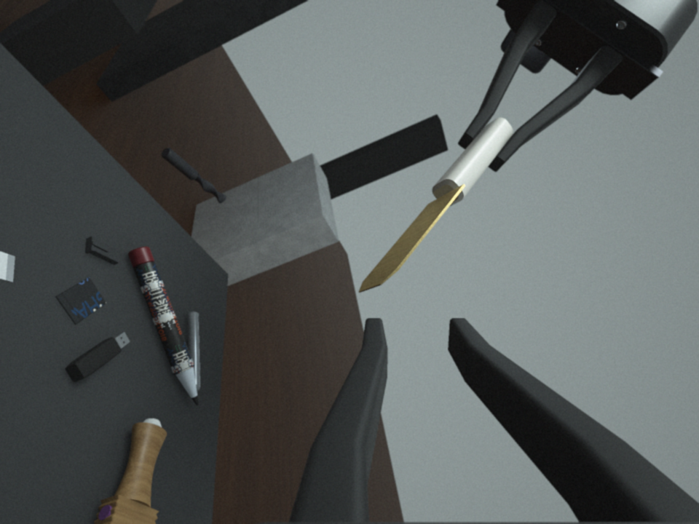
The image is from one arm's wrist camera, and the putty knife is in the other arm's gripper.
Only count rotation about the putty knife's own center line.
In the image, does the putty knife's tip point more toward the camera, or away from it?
toward
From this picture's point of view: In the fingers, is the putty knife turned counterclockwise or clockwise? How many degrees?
18° clockwise
